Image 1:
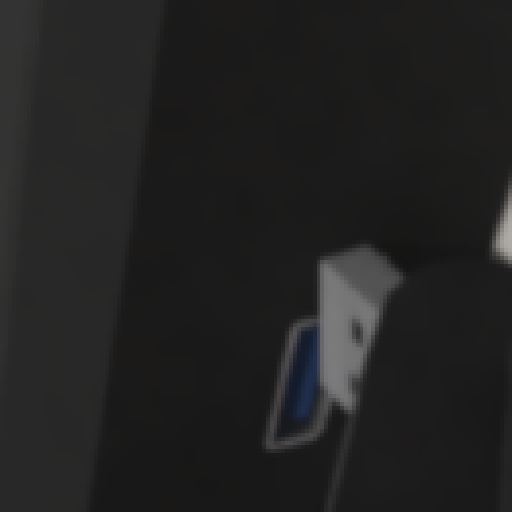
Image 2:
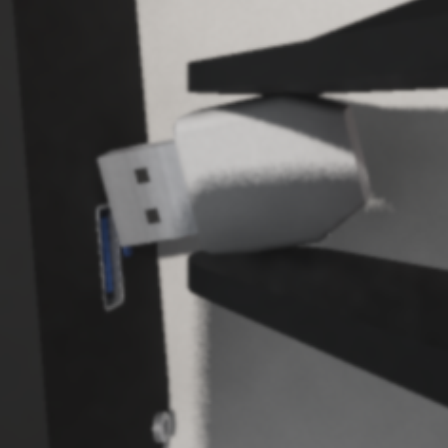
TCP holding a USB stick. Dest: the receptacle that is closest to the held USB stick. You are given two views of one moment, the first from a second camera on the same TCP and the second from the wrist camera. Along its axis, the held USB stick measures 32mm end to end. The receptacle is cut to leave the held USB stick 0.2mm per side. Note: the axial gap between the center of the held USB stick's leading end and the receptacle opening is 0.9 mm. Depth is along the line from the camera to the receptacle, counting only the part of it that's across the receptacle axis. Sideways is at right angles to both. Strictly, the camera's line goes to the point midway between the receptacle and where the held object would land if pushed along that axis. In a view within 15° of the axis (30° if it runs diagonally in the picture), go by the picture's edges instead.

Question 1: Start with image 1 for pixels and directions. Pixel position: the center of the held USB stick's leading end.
(343, 314)

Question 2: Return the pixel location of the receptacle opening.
(308, 381)

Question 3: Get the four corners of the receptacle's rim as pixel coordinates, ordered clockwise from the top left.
(297, 326), (348, 315), (318, 432), (269, 446)

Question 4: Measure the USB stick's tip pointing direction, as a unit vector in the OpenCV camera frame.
[-0.58, -0.51, 0.63]

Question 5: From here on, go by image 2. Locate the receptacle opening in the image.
(110, 255)

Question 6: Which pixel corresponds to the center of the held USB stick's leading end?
(115, 198)

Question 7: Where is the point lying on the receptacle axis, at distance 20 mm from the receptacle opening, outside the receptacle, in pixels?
(260, 249)

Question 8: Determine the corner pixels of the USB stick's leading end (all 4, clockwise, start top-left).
(95, 158), (111, 151), (134, 237), (119, 247)

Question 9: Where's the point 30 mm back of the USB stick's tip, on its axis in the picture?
(340, 156)

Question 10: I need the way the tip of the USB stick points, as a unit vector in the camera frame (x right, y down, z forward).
[-0.91, 0.20, 0.37]

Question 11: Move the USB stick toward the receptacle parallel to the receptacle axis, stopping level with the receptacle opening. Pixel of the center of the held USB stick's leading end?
(109, 199)

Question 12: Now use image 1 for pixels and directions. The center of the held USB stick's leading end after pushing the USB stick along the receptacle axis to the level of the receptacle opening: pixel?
(337, 308)

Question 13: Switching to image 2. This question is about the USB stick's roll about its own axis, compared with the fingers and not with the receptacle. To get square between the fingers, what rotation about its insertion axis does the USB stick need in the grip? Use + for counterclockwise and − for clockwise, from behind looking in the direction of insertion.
-10.0°

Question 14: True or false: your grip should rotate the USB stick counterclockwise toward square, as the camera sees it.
False

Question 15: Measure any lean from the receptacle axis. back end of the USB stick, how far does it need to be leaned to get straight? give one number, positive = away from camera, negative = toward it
+4.1°

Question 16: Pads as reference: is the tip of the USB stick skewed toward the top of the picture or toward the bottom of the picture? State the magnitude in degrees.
down, 11.4°

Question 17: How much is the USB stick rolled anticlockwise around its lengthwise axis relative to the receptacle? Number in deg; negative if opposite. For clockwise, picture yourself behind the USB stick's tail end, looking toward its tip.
9.5

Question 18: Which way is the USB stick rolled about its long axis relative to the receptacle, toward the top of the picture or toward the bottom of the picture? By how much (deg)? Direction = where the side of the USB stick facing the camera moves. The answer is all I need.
down, 9.5°

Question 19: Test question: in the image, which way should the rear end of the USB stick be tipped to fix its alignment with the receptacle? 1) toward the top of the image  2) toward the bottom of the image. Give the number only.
2

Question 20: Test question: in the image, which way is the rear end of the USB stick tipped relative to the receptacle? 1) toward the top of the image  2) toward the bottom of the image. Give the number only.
1

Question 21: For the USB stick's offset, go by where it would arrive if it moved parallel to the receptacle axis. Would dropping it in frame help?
Yes

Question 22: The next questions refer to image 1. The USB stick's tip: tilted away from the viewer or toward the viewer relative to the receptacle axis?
away

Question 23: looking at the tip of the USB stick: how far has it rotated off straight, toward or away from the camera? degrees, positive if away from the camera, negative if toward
+6.9°

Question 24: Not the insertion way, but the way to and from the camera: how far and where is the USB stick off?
4.5 mm too close to the camera
